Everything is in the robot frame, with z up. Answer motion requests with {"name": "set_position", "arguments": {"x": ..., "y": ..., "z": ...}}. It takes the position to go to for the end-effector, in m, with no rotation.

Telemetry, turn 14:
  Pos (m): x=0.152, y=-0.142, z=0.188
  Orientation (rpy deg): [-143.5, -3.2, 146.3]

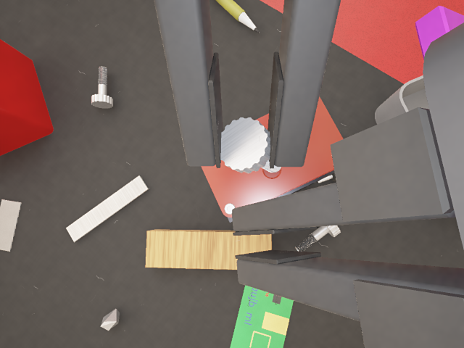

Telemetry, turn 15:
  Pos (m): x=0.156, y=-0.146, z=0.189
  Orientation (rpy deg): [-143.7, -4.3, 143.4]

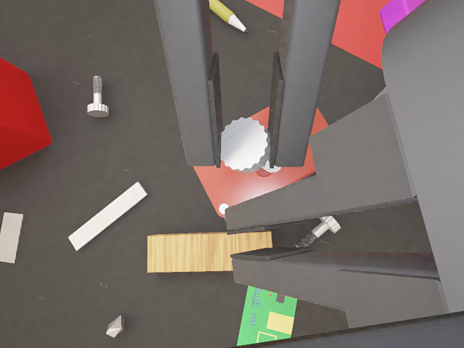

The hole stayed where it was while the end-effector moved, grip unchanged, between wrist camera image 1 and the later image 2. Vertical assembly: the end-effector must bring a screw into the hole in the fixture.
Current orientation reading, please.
[-143.7, -4.3, 143.4]
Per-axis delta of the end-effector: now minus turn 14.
x=0.004, y=-0.004, z=0.001
